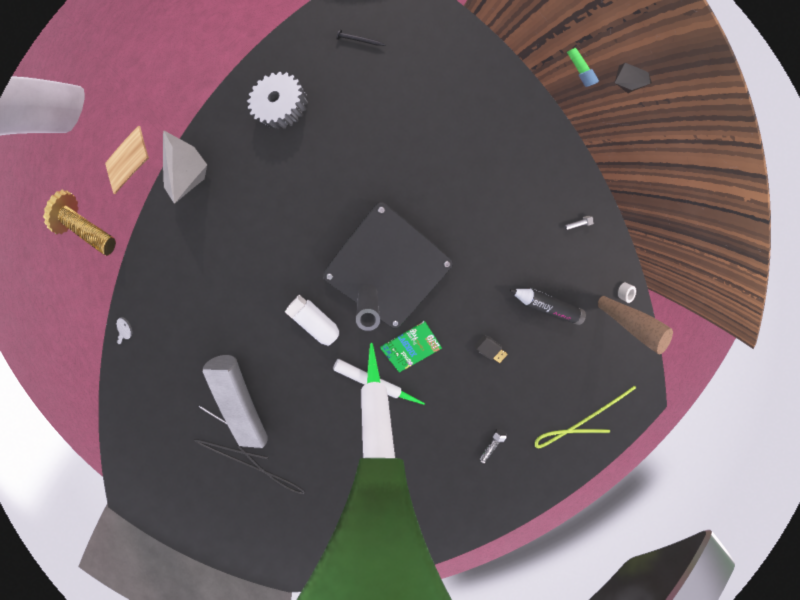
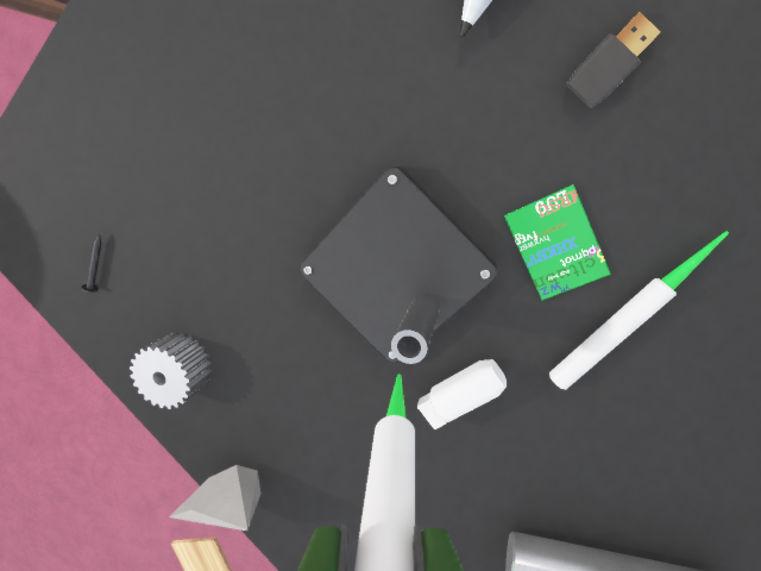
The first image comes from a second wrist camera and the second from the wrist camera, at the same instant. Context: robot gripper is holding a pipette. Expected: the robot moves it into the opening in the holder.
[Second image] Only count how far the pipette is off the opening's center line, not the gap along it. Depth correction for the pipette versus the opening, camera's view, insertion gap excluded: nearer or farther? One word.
farther
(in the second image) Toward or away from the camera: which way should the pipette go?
Away from the camera
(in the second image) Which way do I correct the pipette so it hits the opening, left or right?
left
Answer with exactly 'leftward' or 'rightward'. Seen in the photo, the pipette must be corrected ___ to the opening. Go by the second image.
leftward
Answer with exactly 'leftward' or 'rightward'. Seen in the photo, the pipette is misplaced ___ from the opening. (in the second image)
rightward
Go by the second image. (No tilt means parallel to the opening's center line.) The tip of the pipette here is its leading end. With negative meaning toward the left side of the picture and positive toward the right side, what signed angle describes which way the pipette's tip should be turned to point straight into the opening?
+8°
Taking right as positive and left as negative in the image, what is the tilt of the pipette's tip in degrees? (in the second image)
-8°
